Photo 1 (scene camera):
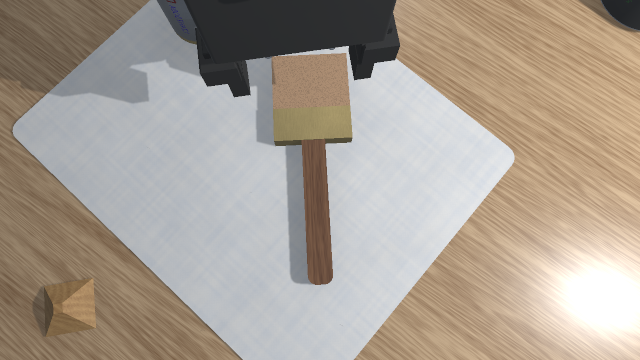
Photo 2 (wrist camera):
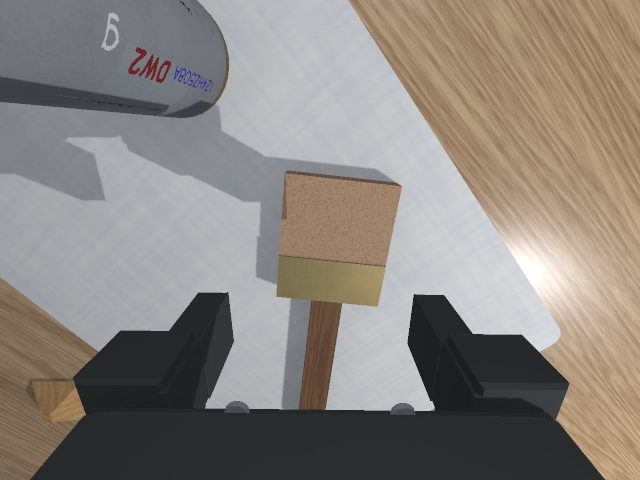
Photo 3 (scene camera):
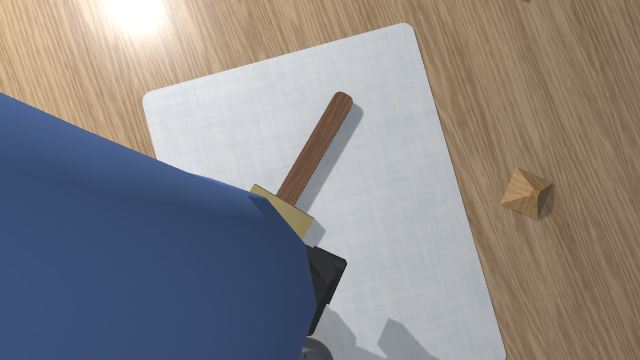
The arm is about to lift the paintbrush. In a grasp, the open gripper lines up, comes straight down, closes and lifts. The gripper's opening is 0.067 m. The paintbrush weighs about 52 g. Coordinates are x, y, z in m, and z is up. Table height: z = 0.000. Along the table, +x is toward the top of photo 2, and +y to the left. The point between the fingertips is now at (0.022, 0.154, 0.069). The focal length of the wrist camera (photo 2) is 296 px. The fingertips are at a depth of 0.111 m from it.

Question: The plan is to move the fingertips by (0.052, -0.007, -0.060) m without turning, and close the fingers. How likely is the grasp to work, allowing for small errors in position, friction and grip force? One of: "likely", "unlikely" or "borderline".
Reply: unlikely
